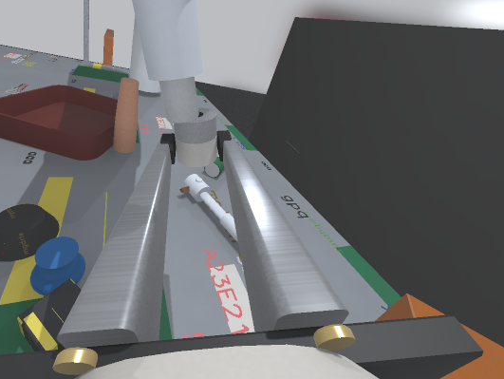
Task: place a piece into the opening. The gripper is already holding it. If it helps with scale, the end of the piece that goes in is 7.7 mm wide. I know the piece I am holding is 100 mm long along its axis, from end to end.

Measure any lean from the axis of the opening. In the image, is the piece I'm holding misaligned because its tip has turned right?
Yes
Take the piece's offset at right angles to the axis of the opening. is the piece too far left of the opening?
yes
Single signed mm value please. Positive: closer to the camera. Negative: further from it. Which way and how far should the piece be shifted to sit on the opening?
-54.2
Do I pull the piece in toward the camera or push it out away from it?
Push it out away from the camera, 54.2 mm.
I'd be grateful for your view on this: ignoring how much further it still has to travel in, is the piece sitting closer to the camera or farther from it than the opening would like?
closer
